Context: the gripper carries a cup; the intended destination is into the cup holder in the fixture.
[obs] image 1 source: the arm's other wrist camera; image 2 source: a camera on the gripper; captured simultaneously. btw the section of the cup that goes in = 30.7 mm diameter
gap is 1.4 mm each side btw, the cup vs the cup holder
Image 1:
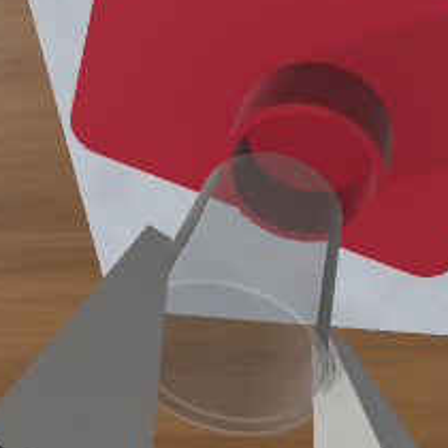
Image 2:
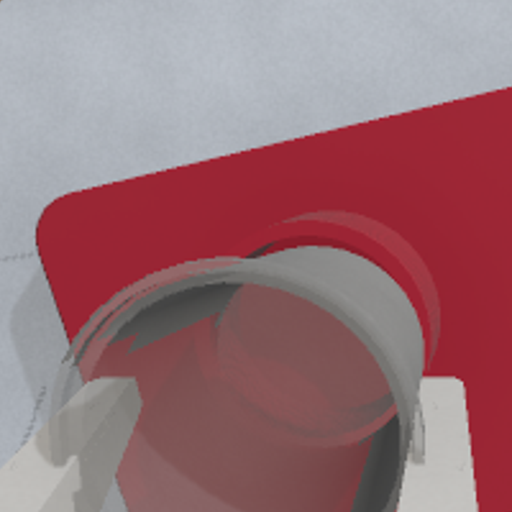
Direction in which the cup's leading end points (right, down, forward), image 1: [0.22, -0.57, 0.79]
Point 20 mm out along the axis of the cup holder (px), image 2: [284, 368]
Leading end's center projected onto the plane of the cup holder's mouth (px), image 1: [283, 171]
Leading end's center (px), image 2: [318, 351]
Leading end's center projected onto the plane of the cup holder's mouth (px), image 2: [338, 330]
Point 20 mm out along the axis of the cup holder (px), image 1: [287, 230]
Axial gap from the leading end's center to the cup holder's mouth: 16 mm
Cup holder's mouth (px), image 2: [313, 339]
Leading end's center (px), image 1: [270, 212]

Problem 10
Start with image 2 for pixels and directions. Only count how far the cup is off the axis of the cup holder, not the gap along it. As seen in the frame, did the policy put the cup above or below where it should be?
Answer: Above

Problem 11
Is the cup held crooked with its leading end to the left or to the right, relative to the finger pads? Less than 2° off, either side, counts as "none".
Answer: none
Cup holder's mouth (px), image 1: [301, 176]
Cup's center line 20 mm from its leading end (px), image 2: [288, 386]

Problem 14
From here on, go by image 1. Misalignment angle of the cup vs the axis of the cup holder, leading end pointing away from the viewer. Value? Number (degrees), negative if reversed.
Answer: 0.3
